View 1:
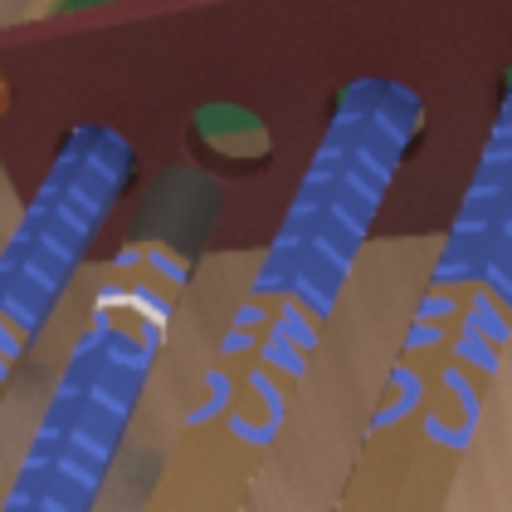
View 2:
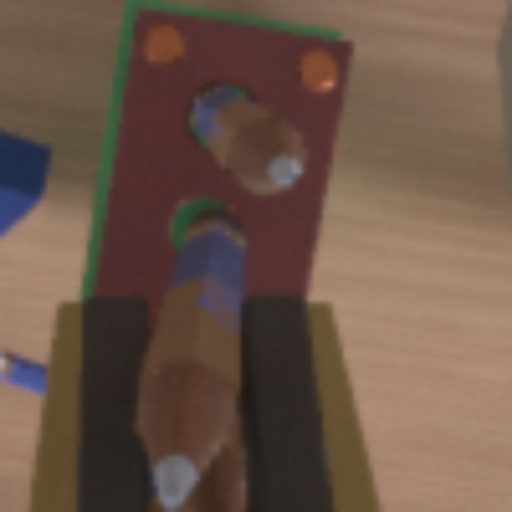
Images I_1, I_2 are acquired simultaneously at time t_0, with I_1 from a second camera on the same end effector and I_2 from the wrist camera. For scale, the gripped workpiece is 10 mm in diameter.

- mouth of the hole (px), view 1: [224, 145]
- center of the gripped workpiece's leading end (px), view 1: [188, 190]
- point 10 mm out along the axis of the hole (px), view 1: [197, 197]
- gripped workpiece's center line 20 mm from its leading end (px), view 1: [135, 311]
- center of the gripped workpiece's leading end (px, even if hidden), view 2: [215, 236]
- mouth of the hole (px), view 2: [204, 232]
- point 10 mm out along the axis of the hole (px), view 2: [207, 240]
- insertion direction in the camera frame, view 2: [-0.01, -0.16, 0.99]
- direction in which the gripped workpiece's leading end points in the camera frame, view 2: [0.07, -0.16, 0.99]
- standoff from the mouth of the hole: 9.8 mm
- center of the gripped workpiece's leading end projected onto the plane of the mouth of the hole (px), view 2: [212, 228]
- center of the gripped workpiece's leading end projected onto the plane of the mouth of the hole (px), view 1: [215, 139]
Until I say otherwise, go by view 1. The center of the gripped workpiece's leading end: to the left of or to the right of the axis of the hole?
left
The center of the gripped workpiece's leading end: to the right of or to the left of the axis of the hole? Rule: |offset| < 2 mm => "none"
none
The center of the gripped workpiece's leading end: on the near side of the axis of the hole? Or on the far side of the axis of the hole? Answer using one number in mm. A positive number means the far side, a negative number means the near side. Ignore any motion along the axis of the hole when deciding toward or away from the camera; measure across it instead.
-0.3
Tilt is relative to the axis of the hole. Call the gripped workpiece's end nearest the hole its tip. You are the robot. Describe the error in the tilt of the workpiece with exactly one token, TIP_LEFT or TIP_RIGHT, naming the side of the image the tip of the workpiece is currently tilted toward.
TIP_LEFT
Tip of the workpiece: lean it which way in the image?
Right
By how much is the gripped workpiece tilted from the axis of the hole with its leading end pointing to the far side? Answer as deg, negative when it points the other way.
-3
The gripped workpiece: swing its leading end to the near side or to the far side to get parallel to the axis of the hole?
far side
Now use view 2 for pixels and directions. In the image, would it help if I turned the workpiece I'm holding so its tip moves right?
No
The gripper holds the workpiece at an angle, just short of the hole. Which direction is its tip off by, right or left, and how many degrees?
Right, 5 degrees
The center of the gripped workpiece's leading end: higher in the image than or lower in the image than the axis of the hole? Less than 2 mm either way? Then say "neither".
neither
